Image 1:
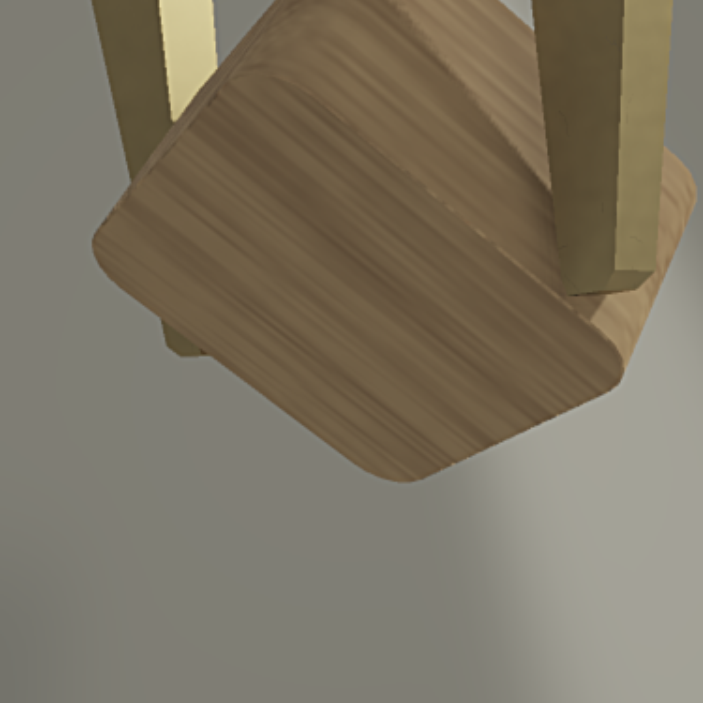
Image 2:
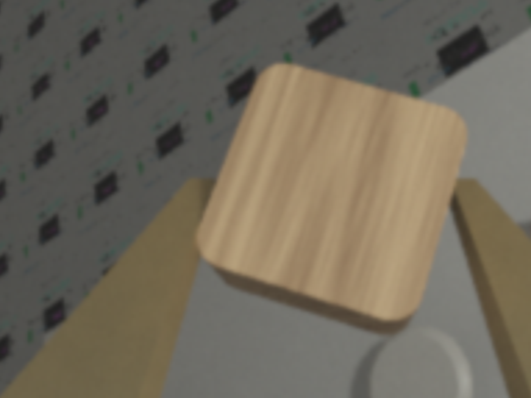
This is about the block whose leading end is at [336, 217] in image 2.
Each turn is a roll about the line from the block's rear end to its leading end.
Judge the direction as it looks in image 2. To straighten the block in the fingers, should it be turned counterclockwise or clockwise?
Counterclockwise
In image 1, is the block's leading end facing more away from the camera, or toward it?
Toward
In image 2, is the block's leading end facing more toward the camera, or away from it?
Away
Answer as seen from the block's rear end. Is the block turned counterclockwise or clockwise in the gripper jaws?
Clockwise
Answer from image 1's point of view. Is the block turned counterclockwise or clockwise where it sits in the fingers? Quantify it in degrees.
18° counterclockwise
